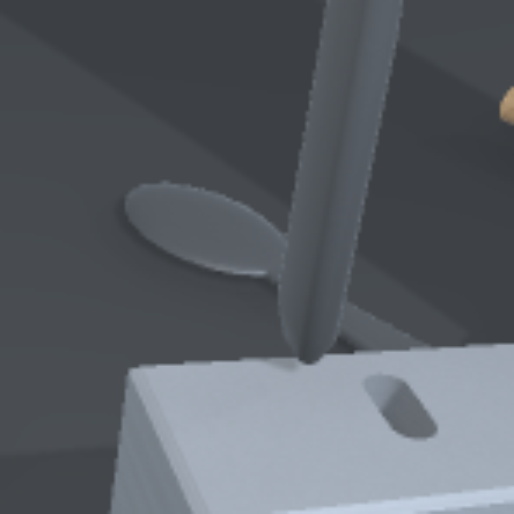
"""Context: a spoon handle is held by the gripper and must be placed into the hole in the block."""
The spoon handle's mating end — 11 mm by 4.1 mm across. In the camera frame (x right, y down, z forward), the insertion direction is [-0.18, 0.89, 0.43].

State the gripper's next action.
Swing the spoon handle's upper end 5.1° away from the viewer, pivoting on its bottom. Shift the spoon handle 11 mm to the right and 3 mm toward the viewer. Then slide it straight in.
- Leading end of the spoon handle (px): [301, 345]
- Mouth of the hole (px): [399, 405]
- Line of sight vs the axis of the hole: 58.1°
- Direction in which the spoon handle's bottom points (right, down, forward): [-0.18, 0.84, 0.51]
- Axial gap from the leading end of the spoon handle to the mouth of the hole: 3 mm
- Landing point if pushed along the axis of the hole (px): [297, 367]
